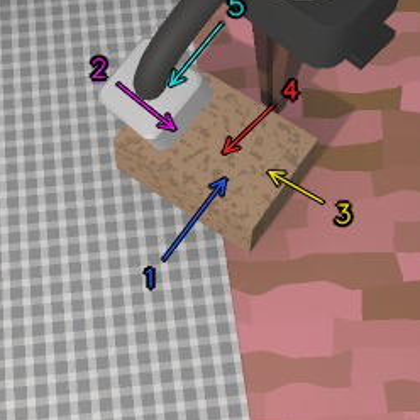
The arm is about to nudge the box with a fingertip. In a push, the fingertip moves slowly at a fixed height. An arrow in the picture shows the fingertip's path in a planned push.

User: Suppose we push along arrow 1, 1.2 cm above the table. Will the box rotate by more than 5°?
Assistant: Yes.
